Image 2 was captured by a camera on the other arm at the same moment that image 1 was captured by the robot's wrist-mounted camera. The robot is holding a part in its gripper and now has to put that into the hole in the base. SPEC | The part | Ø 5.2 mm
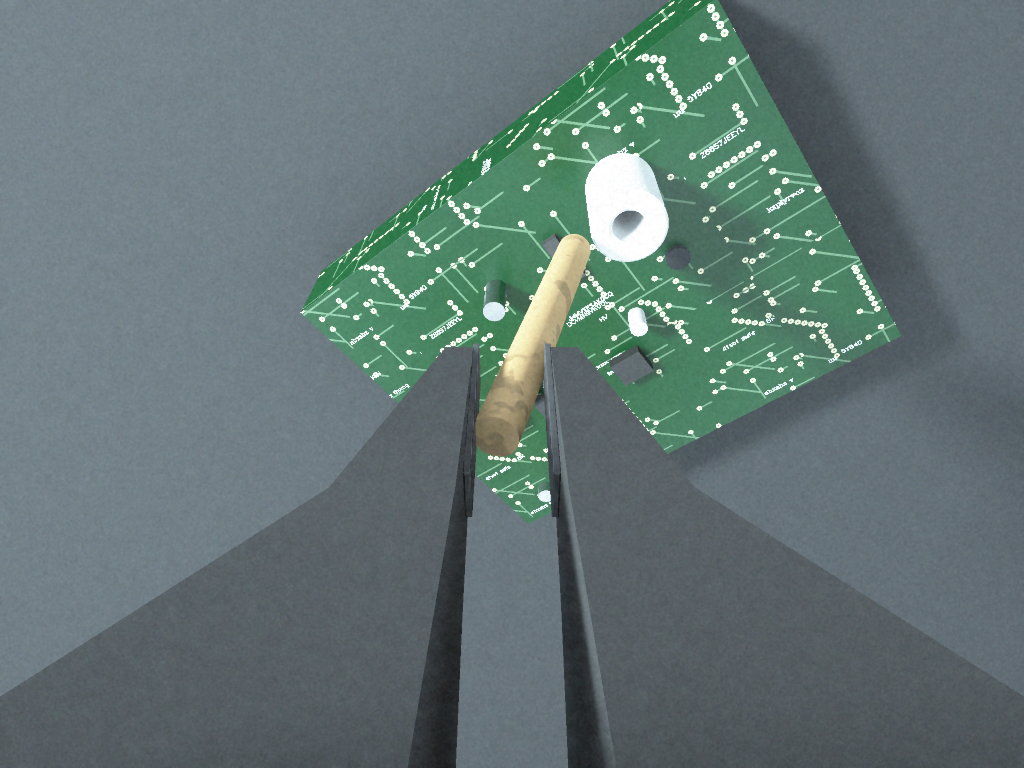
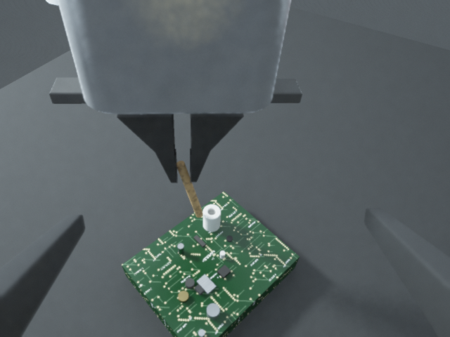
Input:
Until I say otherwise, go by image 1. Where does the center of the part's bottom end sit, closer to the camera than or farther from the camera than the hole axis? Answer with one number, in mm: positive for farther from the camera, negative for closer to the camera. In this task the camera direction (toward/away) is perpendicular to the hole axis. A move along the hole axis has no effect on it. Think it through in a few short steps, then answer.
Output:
Image 1: tip at (574, 249), hole at (629, 228)
Image 2: tip at (199, 214), hole at (211, 211)
Let g be the gap along the axis, d the offset away from image 1's camera, and s the offset to the right in image 1
s ≈ -9.2 mm
In image 1 it looks 1.0 mm out along the axis: 0.43 g + 0.9 d + 0.08 s = 1.0
In image 2 it looks -2.2 mm out along the axis: 0.57 g - 0.79 d + 0.25 s = -2.2
Solving: g = 1.7 mm, d = 1.1 mm
Answer: 1.1
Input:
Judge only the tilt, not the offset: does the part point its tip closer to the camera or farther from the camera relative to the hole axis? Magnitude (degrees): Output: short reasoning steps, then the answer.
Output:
Tip at (574, 249)
50 mm back along its center line: (496, 433)
If it were straight, that would be at (592, 460)
The difference has a component of 34.3 px closer to the camera
At about 7.18 px/mm, that's 34.3 / 7.18 = 4.8 mm
Its tail end leans asin(4.8 / 50) = 6° that way, so its tip points farther from the camera
Answer: farther, 6°
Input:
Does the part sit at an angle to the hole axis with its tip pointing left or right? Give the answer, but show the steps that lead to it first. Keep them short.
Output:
Tip at (574, 249)
50 mm back along its center line: (496, 433)
If it were straight, that would be at (592, 460)
The difference has a component of 88.5 px left
At about 9.37 px/mm, that's 88.5 / 9.37 = 9.4 mm
Its tail end leans asin(9.4 / 50) = 11° that way, so its tip points right
Answer: right
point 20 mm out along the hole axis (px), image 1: (643, 289)
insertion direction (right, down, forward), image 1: [0.03, -0.60, 0.80]
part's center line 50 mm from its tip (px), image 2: (180, 164)
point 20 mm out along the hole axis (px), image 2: (212, 194)
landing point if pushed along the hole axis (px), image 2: (199, 215)
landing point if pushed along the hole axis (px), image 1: (574, 244)
